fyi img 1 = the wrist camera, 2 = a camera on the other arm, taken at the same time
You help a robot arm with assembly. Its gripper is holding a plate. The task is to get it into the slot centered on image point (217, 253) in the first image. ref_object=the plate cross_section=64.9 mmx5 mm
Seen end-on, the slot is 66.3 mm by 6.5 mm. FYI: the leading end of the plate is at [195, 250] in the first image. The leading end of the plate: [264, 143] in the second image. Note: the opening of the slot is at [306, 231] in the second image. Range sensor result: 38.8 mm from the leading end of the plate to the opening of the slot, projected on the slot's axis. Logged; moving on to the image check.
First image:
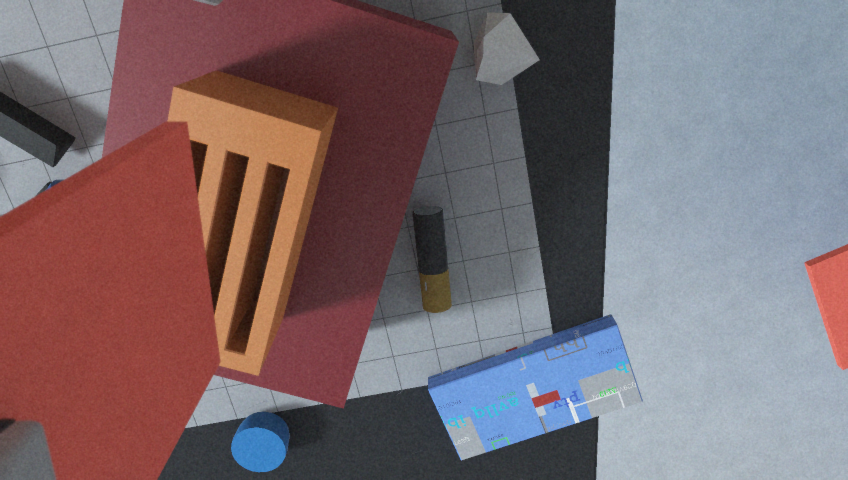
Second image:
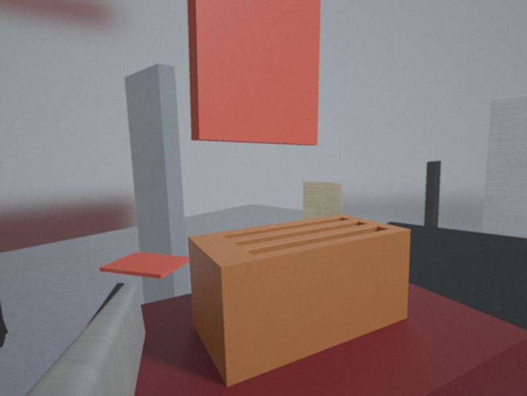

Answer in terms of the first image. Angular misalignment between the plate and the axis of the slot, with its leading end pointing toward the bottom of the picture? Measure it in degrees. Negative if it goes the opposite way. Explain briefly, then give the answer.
Leading end at [195, 250]
50 mm back along its center line: [102, 361]
If it were straight, that would be at [104, 354]
The difference has a component of 7.3 px toward the bottom of the picture
At about 4.97 px/mm, that's 7.3 / 4.97 = 1.5 mm
Its tail end leans asin(1.5 / 50) = 2° that way, so its leading end points toward the top of the picture
So: -2

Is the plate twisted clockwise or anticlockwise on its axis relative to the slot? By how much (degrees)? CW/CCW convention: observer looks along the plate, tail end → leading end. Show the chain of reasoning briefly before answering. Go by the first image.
Across its leading end, its midline runs from [185, 250] to [205, 250]
Matched to the slot, that would run from [185, 247] to [205, 253]
So it's rolled about 17° anticlockwise
So: Anticlockwise, 17°

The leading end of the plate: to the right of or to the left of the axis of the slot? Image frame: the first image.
Right

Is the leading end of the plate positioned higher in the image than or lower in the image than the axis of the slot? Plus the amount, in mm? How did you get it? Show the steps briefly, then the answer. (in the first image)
Leading end at [195, 250], slot at [217, 253]
Gap along the axis ≈ 38.8 mm
Pushed straight in, it lands at [236, 203]
Its miss has a component of 50.2 px toward the top of the picture
Scale that way ≈ 3.06 px/mm
Offset = 50.2 / 3.06 = 16.4 mm
So: Higher, 16.4 mm
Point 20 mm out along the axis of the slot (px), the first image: [196, 279]
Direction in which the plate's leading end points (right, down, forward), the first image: [0.01, -0.38, 0.92]
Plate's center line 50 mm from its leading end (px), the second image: [264, 11]
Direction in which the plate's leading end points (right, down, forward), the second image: [0.00, 0.99, 0.13]
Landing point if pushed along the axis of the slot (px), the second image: [267, 236]
